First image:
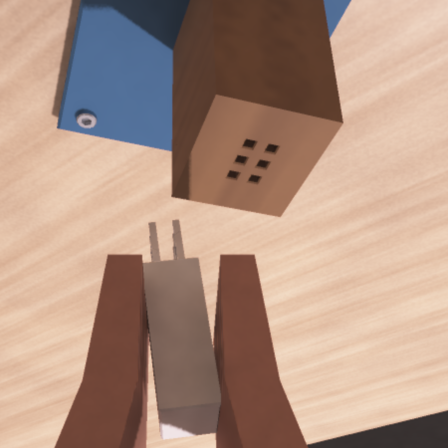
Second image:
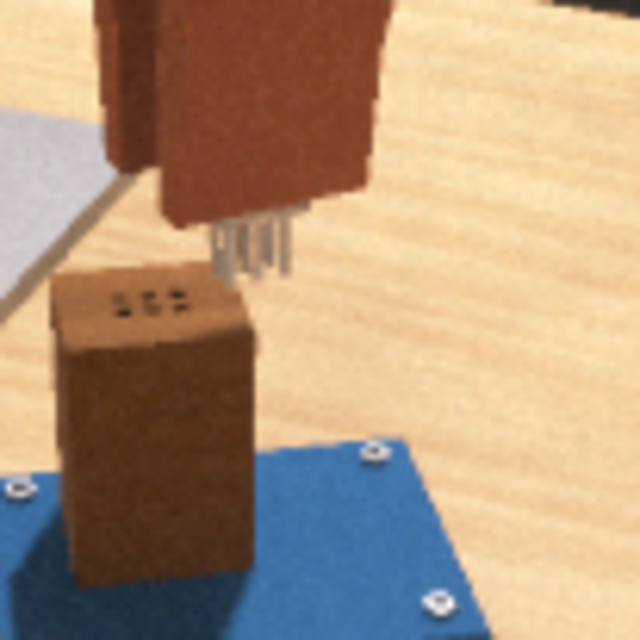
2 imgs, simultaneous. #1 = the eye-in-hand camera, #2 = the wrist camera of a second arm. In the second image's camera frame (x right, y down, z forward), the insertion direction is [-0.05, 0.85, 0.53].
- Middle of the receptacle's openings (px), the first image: [251, 162]
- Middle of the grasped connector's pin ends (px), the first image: [164, 236]
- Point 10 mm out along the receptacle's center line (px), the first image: [255, 215]
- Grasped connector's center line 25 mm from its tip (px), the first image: [185, 388]
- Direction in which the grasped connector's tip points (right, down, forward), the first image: [-0.13, -0.87, 0.48]
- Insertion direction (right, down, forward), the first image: [0.00, -0.86, 0.51]
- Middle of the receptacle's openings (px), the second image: [150, 303]
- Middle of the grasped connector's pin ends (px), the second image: [250, 275]
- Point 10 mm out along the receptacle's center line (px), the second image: [148, 229]
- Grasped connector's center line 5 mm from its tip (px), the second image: [250, 235]
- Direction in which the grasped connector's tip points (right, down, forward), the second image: [-0.01, 0.91, 0.42]
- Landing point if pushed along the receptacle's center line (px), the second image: [250, 341]
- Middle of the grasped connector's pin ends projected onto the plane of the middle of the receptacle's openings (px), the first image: [165, 191]
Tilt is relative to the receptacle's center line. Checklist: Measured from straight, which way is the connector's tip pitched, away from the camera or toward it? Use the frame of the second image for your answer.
The tip is pitched 7° toward the camera.
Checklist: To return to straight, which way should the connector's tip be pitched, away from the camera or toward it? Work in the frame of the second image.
The tip should be pitched 7° away from the camera.
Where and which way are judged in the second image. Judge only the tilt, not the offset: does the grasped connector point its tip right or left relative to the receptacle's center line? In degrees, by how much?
Right, 1 degree
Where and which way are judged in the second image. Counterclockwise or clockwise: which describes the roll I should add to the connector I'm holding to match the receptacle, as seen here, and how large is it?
Clockwise, 16°.
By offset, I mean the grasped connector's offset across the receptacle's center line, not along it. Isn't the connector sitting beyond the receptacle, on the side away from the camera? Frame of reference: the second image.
No
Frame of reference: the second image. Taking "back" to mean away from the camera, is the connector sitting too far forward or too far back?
too far forward
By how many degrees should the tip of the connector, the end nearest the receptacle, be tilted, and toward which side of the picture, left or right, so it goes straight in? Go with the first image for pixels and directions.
7° to the right
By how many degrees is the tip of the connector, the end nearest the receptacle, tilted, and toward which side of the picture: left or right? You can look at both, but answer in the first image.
7° to the left
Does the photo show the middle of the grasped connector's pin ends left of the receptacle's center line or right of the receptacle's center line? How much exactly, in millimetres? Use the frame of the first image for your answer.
Left, 13.5 mm
